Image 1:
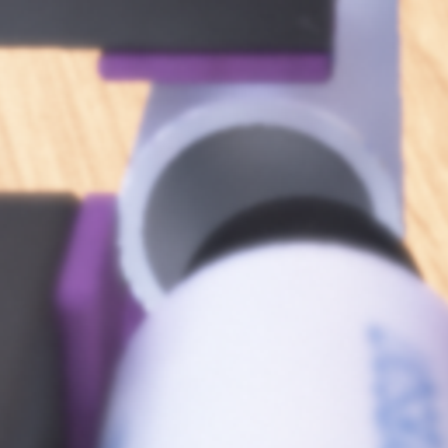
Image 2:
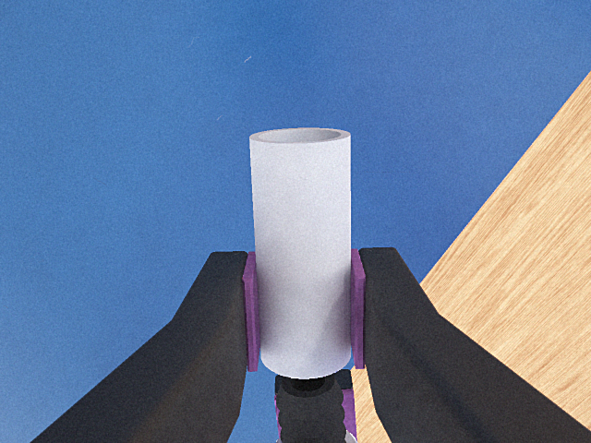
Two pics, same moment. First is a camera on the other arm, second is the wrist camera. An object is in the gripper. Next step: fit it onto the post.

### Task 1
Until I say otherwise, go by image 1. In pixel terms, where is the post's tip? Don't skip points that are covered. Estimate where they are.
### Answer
[302, 287]
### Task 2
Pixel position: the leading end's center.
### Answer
[259, 234]
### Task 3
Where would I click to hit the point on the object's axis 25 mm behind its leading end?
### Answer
[276, 95]
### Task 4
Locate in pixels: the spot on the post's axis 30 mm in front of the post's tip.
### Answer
[301, 131]
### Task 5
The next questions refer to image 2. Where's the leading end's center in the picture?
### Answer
[305, 354]
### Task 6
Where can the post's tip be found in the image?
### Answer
[308, 381]
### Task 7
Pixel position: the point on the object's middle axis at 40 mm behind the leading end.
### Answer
[300, 168]
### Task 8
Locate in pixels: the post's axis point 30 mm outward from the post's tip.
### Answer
[295, 255]
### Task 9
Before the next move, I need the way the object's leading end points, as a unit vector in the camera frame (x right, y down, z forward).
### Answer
[0.03, 0.96, 0.30]
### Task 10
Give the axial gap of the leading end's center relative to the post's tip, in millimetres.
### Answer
8 mm
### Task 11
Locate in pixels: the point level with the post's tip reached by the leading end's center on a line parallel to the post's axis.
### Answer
[309, 388]
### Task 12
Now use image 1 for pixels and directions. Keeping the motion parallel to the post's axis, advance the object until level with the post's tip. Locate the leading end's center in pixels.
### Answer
[257, 284]
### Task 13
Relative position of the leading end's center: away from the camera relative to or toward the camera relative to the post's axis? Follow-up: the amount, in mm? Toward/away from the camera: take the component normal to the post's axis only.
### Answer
0 mm
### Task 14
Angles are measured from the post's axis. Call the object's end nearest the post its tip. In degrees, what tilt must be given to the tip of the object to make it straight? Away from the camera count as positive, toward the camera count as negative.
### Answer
-4°
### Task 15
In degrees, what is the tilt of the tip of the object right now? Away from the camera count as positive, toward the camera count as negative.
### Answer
+4°
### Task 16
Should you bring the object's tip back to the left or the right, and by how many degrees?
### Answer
The right, 2°
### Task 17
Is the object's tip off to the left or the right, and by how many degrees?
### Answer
The left, 2°
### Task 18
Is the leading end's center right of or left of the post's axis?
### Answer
left
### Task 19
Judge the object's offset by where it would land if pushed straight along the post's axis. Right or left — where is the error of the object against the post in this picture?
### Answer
Left
